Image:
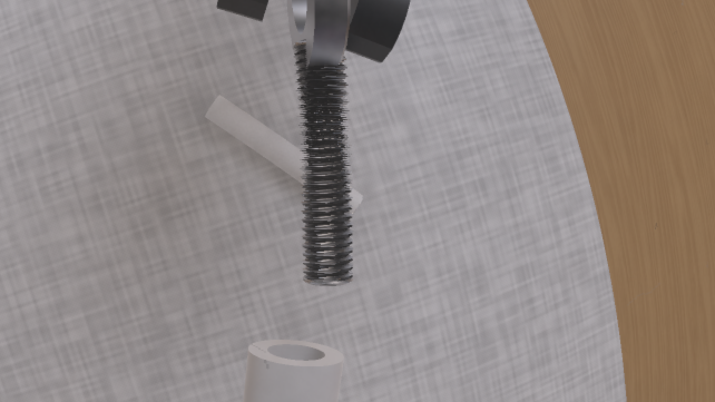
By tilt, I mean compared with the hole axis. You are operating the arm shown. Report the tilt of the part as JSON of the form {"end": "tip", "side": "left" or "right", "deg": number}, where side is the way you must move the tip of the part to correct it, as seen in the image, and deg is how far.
{"end": "tip", "side": "left", "deg": 5}

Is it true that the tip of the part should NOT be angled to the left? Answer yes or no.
no

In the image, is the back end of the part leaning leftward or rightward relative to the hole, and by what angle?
Leftward, 5°

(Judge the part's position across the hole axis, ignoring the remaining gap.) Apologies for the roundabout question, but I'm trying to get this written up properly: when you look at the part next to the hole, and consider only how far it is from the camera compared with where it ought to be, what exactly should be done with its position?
Move it farther from the camera

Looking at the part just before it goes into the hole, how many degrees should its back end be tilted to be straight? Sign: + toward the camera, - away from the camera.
-6°

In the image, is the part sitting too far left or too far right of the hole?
Right
